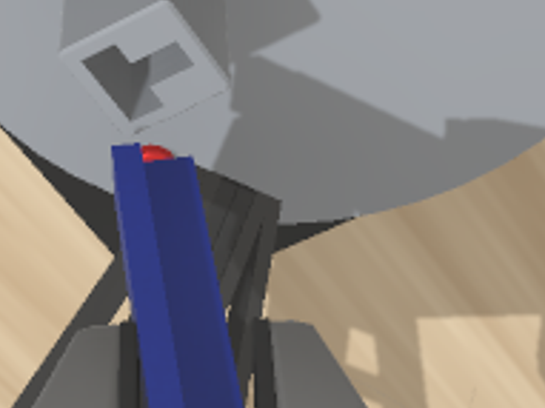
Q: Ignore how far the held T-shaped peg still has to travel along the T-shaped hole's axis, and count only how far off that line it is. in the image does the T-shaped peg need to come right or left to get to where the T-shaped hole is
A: left

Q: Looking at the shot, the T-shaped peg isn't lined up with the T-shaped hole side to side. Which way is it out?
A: Right

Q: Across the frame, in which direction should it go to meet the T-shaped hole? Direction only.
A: left

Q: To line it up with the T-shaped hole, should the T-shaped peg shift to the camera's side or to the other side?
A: the camera's side

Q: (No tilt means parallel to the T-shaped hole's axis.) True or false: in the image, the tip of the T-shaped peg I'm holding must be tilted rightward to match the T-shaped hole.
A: True

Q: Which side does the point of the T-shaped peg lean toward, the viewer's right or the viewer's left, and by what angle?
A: The viewer's left, 8°

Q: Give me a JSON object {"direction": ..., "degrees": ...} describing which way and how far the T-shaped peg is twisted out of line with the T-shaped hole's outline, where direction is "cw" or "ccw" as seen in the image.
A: {"direction": "cw", "degrees": 30}

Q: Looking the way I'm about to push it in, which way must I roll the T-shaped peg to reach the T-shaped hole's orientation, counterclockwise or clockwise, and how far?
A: Counterclockwise, 30°.

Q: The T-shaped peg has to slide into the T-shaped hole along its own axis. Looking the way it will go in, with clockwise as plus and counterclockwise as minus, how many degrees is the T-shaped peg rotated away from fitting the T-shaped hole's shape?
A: +30°

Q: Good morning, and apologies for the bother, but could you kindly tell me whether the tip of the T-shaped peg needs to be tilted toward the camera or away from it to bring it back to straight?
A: Away

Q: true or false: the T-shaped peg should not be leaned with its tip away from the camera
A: false

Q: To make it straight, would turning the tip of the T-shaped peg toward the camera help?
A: No
